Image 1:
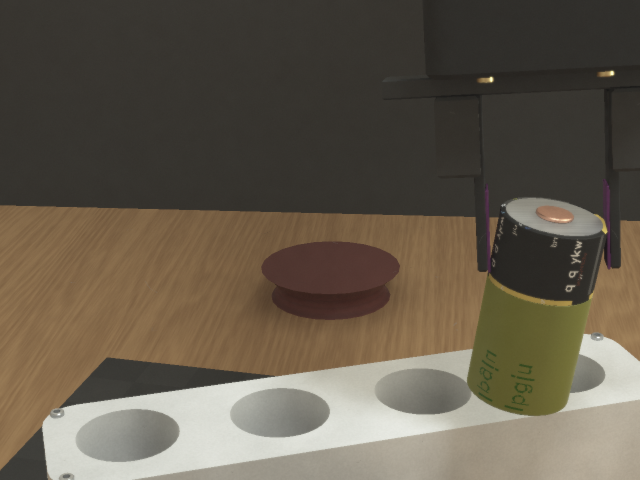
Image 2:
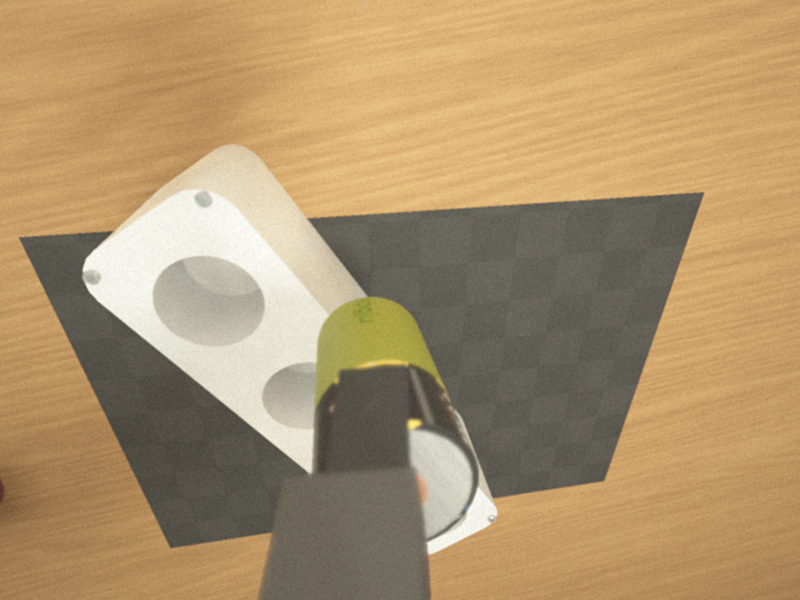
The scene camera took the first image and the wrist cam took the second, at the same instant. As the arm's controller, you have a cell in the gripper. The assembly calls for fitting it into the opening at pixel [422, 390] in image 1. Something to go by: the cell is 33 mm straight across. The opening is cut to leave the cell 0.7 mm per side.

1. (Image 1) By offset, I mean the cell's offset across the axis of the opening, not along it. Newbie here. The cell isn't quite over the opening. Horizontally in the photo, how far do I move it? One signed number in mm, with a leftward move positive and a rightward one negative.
+32 mm

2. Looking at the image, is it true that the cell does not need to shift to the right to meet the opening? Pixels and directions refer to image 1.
Yes

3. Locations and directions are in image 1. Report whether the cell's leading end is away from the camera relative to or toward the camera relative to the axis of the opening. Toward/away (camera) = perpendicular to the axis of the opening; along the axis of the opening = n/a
toward

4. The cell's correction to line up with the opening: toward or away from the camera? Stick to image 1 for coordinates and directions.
Away

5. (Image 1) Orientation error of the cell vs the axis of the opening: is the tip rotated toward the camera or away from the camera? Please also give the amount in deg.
away, 1 deg

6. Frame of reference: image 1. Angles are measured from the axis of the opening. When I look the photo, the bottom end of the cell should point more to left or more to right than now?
right
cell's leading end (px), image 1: (516, 389)
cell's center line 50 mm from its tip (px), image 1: (547, 249)
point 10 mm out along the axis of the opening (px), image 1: (423, 365)
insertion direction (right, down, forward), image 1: [0.01, 0.94, 0.35]
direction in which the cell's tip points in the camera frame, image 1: [-0.12, 0.92, 0.38]
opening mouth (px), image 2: (308, 397)
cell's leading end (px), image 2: (369, 344)
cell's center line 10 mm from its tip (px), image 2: (372, 360)
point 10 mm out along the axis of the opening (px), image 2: (307, 416)
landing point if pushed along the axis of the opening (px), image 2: (364, 315)
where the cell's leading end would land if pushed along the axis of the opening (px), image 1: (514, 435)
